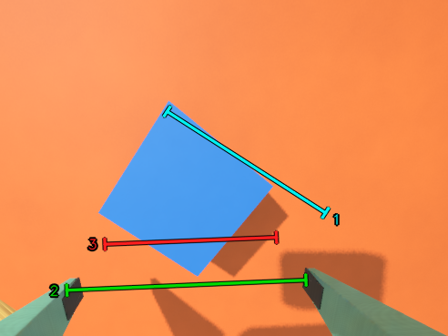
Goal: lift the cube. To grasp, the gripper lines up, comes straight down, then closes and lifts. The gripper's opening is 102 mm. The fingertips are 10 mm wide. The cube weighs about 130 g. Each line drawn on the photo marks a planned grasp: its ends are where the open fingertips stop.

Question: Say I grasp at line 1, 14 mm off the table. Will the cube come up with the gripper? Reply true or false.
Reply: false
